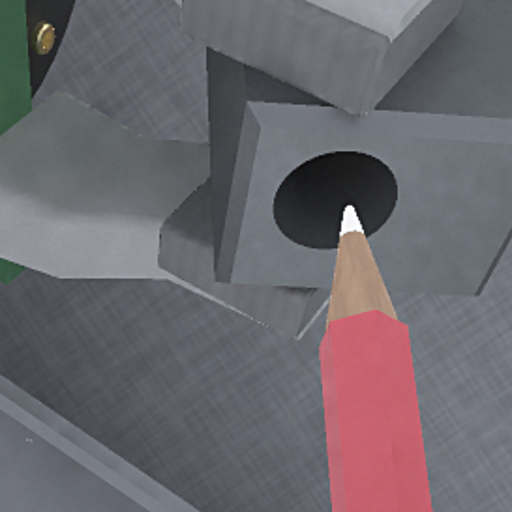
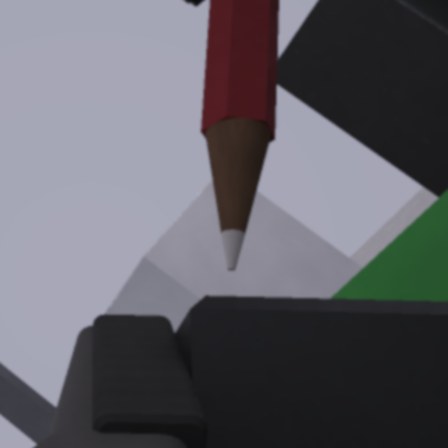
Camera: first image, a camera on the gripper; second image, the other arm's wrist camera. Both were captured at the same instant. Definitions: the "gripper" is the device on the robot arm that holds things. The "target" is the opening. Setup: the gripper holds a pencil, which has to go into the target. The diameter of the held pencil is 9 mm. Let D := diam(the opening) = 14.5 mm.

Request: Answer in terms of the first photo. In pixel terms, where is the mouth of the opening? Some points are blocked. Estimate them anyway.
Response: (334, 203)

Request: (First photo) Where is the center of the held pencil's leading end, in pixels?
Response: (349, 208)

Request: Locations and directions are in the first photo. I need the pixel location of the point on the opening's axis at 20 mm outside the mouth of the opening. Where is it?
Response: (352, 333)

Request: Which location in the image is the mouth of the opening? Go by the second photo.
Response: (274, 323)

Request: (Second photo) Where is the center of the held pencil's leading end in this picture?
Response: (231, 269)

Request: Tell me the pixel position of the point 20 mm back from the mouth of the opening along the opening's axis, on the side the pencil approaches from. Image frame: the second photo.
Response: (263, 159)

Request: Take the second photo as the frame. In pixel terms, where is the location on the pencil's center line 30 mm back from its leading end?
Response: (242, 44)

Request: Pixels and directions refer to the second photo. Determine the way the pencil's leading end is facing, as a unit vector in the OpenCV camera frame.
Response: [-0.11, 0.95, -0.30]

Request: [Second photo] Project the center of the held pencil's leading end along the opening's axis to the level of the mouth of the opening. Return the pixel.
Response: (233, 322)

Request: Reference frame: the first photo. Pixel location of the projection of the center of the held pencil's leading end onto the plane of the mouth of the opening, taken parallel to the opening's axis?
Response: (343, 171)

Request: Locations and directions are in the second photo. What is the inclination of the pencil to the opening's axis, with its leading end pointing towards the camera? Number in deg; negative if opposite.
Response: 1

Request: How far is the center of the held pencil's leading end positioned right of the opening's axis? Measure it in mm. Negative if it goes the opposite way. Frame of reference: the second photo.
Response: -4

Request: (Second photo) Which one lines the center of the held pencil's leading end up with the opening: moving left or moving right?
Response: Right

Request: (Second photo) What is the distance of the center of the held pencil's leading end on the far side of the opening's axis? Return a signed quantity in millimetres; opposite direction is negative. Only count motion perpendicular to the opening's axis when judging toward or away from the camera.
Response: -1
